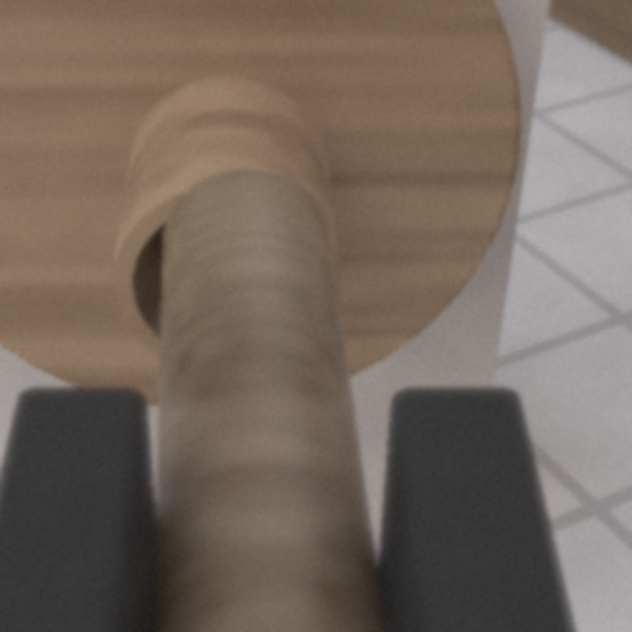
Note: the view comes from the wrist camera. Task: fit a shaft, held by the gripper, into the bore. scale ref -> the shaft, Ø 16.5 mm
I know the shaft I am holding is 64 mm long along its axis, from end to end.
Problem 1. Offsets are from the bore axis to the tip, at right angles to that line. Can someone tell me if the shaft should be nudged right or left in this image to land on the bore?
It should be nudged left.
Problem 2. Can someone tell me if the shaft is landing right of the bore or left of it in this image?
It's landing right of it.
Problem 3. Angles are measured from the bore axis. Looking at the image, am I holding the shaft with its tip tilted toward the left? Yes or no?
Yes
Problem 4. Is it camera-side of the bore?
Yes.
